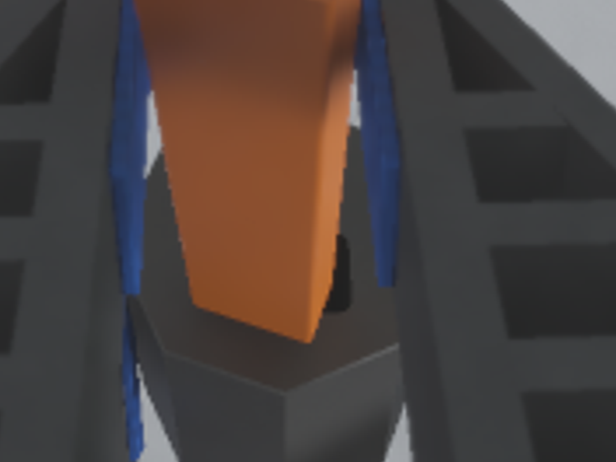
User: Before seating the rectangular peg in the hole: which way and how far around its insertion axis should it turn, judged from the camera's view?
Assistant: counterclockwise 21°
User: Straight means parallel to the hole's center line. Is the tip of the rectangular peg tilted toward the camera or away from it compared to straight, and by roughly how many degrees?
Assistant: Away from the camera, 9°
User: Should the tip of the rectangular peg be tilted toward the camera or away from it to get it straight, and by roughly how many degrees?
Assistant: Toward the camera, 9°
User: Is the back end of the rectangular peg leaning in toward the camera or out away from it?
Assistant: toward
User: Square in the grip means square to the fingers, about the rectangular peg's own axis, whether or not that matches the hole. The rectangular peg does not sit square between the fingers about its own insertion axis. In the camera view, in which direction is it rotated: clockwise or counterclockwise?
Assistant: Clockwise
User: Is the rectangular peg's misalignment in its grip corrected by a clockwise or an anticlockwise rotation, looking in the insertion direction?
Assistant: Anticlockwise
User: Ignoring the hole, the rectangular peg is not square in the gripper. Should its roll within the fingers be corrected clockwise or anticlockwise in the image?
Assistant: Anticlockwise
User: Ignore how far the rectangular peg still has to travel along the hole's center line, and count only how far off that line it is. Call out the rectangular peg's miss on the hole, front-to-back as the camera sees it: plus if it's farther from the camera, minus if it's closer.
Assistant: -3 mm
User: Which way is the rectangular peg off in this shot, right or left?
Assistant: It's off to the left.
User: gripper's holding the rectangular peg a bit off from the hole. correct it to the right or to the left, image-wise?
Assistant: to the right
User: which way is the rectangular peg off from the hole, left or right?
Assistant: left
